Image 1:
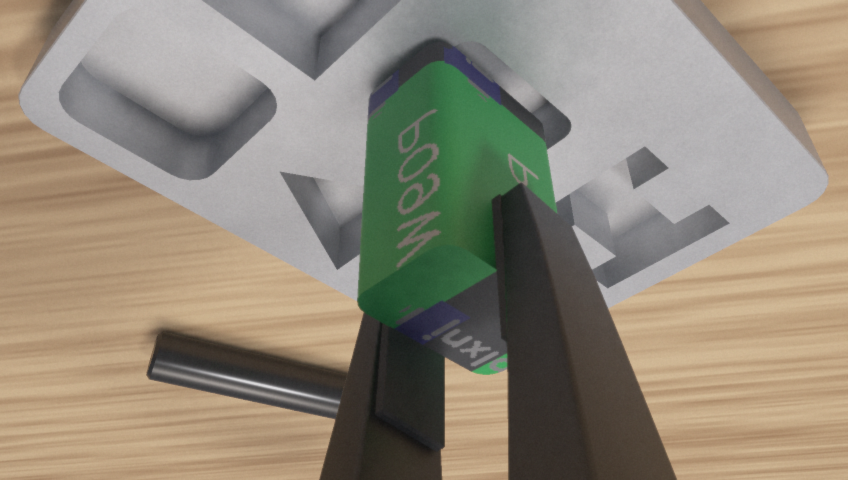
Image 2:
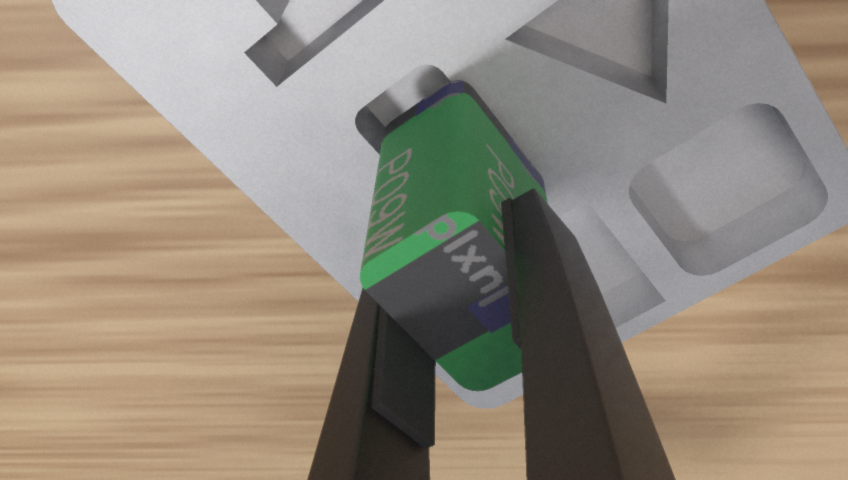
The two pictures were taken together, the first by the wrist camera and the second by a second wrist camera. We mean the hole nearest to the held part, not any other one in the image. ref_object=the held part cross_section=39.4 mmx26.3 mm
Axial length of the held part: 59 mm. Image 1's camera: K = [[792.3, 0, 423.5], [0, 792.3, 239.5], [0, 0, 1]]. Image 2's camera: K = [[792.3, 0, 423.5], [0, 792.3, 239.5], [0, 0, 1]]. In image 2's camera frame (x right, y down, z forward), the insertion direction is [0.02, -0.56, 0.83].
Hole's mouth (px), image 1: (486, 114)
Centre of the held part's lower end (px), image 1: (457, 116)
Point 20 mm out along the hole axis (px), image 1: (491, 171)
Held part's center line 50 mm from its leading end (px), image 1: (466, 279)
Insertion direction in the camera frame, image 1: [0.00, -0.75, 0.66]
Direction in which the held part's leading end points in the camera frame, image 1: [-0.01, -0.75, 0.66]
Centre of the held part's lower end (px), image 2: (464, 161)
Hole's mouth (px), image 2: (437, 146)
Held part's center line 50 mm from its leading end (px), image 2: (467, 280)
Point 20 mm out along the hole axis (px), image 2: (436, 186)
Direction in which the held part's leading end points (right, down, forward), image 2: [0.03, -0.56, 0.83]
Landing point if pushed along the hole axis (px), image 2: (464, 156)
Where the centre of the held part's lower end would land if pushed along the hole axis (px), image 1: (457, 108)
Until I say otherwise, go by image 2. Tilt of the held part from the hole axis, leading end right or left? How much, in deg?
0 degrees
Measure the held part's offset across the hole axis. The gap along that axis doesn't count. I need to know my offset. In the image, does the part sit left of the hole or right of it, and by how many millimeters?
Right of it, 6.8 mm
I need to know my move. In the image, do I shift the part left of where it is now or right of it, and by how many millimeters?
Left of it, 6.8 mm
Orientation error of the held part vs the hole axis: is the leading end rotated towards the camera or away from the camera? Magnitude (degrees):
0 degrees
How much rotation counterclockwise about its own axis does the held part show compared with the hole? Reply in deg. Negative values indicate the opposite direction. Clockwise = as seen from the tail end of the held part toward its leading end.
-1
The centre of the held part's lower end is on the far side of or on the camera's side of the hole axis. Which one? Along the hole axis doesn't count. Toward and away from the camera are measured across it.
Far side
